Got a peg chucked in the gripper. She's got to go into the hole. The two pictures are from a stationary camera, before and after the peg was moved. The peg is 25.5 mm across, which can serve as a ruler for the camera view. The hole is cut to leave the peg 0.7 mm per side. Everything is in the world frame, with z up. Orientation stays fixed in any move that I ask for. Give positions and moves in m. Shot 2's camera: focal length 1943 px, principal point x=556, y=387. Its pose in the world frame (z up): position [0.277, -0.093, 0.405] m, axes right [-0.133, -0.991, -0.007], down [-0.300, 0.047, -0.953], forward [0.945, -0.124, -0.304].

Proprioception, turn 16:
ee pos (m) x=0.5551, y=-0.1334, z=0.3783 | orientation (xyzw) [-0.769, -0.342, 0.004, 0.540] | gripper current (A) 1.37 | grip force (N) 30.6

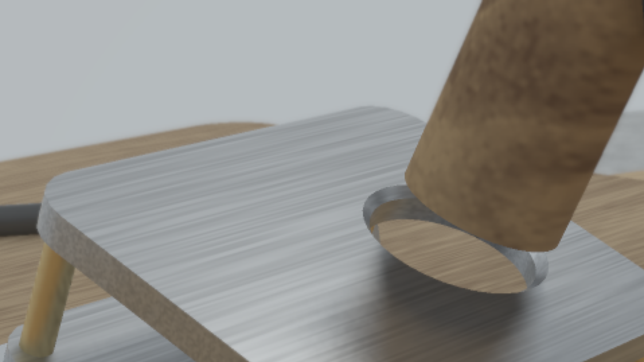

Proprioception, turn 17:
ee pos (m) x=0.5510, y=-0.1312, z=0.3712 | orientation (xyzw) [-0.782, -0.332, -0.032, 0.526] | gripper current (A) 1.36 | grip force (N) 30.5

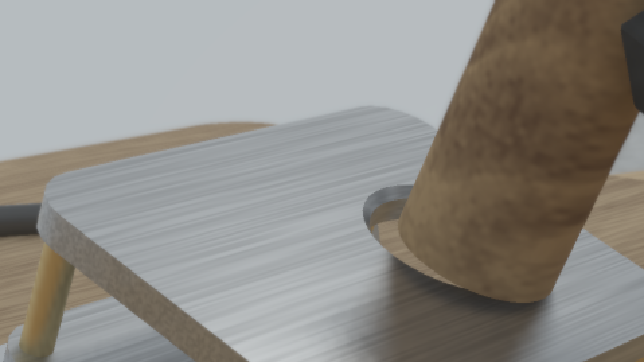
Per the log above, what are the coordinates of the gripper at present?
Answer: x=0.5510, y=-0.1312, z=0.3712
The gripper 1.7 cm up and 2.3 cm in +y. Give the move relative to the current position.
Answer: x=0.0000, y=0.0230, z=0.0170
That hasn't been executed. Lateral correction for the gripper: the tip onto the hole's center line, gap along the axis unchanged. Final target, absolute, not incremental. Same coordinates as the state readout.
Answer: x=0.5562, y=-0.1291, z=0.3735
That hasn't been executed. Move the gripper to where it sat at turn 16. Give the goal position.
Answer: x=0.5551, y=-0.1334, z=0.3783
